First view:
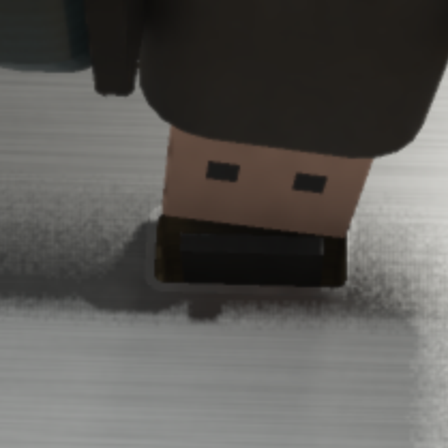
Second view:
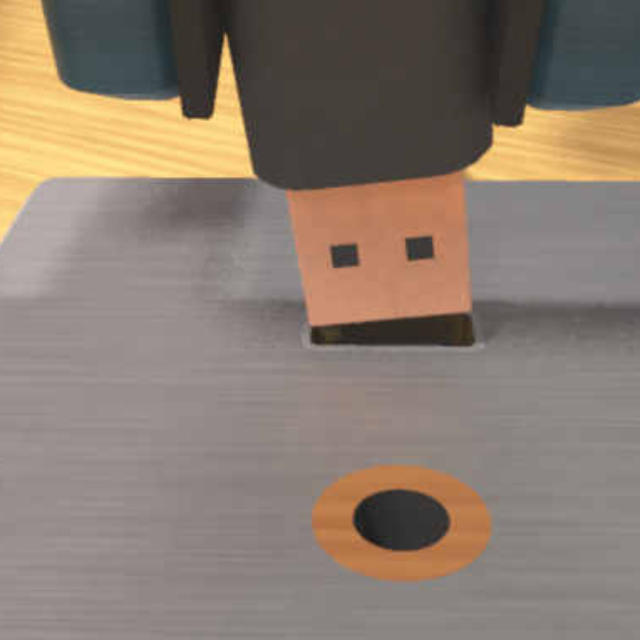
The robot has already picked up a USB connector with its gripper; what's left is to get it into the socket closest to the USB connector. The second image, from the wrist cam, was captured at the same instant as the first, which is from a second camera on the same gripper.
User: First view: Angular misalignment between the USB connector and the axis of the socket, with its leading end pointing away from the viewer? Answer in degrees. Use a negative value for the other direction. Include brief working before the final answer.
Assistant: If it were straight, the USB connector would be seen about 31° from end-on
It's seen about 34° from end-on
Its top leans 34 - 31 = 3° away from the viewer, so its leading end points toward the viewer
Answer: -3

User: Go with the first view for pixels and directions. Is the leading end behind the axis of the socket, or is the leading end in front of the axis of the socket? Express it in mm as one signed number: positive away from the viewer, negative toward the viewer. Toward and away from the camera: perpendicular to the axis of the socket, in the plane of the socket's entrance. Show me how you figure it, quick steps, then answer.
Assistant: The first view: leading end at [256, 198], socket at [251, 250]
The second view: leading end at [390, 305], socket at [392, 329]
Let g be the gap along the axis, d the offset away from the first view's camera, and s the offset to the right in the first view
s ≈ 0.3 mm
In the first view it looks 3.3 mm out along the axis: 0.48 g + 0.88 d = 3.3
In the second view it looks 1.8 mm out along the axis: 0.87 g - 0.49 d - 0.04 s = 1.8
Solving: g = 3.2 mm, d = 2.0 mm
Answer: +2.0

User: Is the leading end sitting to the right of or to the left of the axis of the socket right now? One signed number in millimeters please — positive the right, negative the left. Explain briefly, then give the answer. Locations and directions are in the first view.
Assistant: Leading end at [256, 198], socket at [251, 250]
Gap along the axis ≈ 3.2 mm
Pushed straight in, it lands at [256, 224]
Its miss has a component of 5.2 px to the right
Scale that way ≈ 14.98 px/mm
Offset = 5.2 / 14.98 = 0.3 mm
Answer: +0.3

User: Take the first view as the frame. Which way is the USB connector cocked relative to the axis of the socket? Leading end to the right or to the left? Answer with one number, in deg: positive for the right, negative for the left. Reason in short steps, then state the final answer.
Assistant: Leading end at [256, 198]
10 mm back along its center line: [278, 101]
If it were straight, that would be at [255, 106]
The difference has a component of 23.5 px to the right
At about 17.34 px/mm, that's 23.5 / 17.34 = 1.4 mm
Its top leans asin(1.4 / 10) = 8° that way, so its leading end points to the left
Answer: -8

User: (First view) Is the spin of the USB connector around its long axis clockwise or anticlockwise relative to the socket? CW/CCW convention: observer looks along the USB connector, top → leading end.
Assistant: clockwise

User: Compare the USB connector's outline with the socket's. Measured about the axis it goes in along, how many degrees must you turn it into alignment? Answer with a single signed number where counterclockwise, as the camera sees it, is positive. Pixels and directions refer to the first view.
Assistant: +2 degrees
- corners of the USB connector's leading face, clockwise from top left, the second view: [313, 297], [469, 282], [472, 313], [309, 328]
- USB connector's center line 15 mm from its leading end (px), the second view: [367, 110]
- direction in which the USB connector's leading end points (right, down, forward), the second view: [0.13, 0.77, 0.62]
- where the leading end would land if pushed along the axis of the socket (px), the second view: [389, 342]
